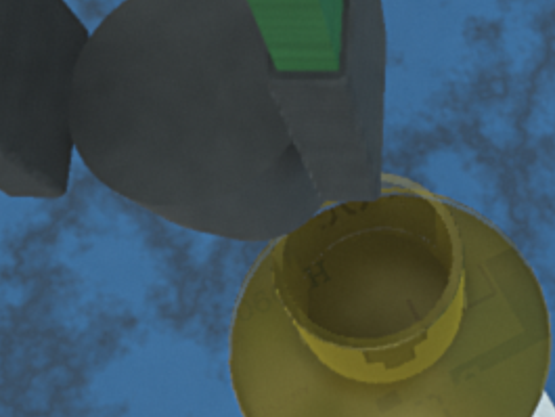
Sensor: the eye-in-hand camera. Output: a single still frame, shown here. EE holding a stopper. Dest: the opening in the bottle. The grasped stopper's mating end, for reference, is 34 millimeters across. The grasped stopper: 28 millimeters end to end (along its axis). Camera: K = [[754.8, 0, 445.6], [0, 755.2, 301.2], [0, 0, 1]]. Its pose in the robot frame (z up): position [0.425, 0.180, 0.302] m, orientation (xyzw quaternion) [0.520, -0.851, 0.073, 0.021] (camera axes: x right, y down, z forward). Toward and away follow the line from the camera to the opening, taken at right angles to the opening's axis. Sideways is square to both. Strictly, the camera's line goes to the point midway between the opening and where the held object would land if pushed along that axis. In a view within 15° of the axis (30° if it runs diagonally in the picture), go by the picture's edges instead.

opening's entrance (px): (367, 256)
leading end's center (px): (260, 166)
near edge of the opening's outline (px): (398, 332)
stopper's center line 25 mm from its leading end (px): (197, 94)
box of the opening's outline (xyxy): [282, 180, 452, 338]
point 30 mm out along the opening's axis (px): (348, 187)
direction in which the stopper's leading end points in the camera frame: [0.12, 0.24, 0.96]
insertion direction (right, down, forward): [0.01, 0.32, 0.95]
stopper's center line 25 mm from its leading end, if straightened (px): (218, 80)
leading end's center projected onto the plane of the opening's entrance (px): (290, 227)

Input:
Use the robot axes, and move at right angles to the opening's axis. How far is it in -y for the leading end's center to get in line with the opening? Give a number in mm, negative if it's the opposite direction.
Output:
11.2

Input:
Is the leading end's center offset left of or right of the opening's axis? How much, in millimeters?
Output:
left, 12.5 mm

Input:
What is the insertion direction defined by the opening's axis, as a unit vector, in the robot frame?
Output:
[-0.25, 0.00, -0.97]

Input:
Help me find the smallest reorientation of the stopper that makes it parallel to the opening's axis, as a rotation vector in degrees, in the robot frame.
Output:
[8, 1, -2]

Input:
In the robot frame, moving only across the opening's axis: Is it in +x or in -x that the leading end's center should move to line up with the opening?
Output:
-x

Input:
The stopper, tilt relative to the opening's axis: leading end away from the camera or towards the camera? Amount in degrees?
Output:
away, 2°

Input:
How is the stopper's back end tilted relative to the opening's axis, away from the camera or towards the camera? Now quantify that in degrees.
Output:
towards, 2°

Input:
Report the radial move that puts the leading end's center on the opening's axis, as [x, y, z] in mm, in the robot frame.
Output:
[-12.9, -11.2, 3.4]

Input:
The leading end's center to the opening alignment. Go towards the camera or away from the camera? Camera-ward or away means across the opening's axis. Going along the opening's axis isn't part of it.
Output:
towards

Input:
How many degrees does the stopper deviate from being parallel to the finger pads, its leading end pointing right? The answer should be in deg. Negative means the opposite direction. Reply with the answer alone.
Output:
6

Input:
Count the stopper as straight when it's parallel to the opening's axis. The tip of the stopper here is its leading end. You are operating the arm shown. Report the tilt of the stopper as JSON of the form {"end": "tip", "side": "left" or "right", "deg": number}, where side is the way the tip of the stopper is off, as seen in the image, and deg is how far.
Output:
{"end": "tip", "side": "right", "deg": 8}

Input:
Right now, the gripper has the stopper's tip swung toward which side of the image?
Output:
Right
